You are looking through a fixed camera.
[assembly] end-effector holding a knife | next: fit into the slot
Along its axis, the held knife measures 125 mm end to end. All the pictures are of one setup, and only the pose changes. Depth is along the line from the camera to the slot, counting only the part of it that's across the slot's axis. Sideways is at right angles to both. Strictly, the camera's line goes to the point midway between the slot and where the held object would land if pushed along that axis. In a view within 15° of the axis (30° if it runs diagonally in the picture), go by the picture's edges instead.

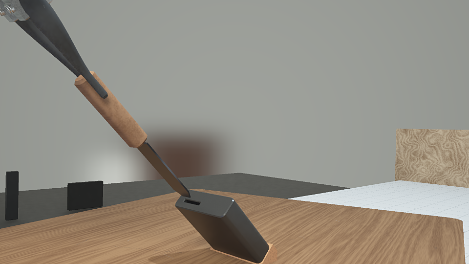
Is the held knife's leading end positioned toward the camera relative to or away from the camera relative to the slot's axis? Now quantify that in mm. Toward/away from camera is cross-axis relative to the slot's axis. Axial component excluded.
0.0 mm
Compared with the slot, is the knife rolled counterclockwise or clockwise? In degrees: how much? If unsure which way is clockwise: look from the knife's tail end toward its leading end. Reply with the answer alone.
0 deg
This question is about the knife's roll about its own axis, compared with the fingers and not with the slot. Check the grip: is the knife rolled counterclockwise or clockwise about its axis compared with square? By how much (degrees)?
14 deg counterclockwise
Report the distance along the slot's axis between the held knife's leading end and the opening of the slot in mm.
7.3 mm

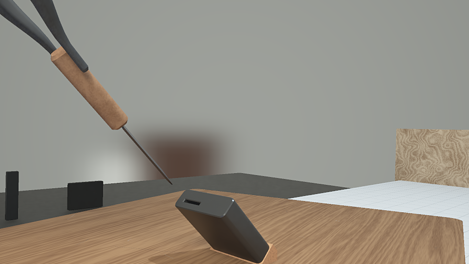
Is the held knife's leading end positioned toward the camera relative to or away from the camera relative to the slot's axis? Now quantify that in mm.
2.0 mm toward
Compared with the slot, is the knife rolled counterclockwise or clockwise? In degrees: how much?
26 deg clockwise
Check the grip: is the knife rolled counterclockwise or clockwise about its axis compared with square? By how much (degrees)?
26 deg clockwise
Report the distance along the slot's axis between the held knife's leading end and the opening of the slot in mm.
29.4 mm

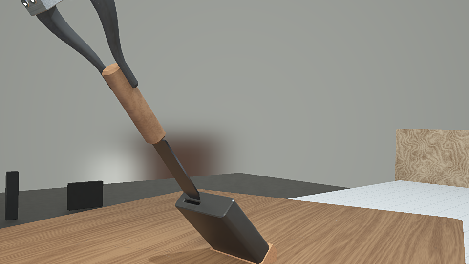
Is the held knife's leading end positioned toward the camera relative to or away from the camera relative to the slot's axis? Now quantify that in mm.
4.1 mm toward
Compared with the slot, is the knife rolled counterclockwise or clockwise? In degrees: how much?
1 deg counterclockwise
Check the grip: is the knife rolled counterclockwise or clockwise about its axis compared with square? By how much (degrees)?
10 deg clockwise
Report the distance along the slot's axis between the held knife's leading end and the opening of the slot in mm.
2.7 mm

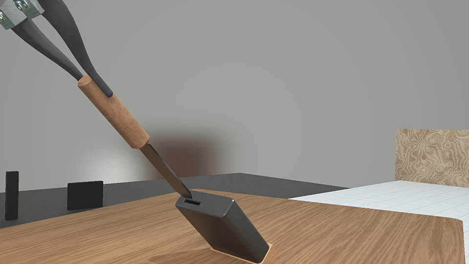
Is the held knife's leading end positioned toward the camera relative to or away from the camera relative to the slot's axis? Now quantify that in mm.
0.0 mm
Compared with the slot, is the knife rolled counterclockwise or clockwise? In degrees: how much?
0 deg
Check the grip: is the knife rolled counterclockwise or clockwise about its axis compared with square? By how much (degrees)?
0 deg
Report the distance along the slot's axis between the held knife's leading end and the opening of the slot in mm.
5.3 mm

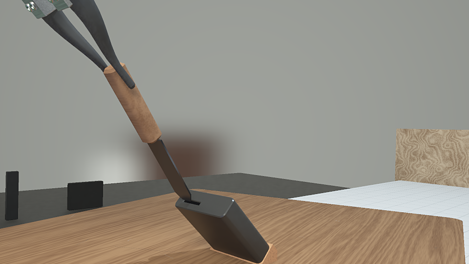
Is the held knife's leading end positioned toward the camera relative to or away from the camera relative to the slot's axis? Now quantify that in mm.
4.5 mm away
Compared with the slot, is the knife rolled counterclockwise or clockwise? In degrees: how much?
2 deg counterclockwise
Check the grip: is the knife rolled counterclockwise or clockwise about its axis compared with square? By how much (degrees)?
8 deg counterclockwise
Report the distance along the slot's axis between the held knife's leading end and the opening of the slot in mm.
1.4 mm

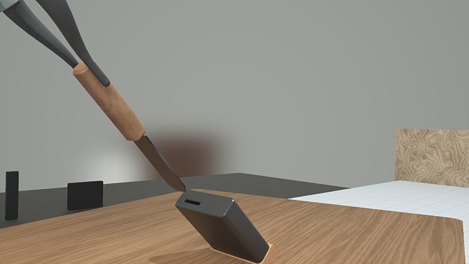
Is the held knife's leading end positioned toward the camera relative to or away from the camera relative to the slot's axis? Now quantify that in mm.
2.1 mm toward
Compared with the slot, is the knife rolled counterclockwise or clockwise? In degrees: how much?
3 deg counterclockwise
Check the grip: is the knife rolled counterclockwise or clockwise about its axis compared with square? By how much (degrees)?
6 deg counterclockwise
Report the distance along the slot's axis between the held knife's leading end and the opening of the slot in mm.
16.0 mm
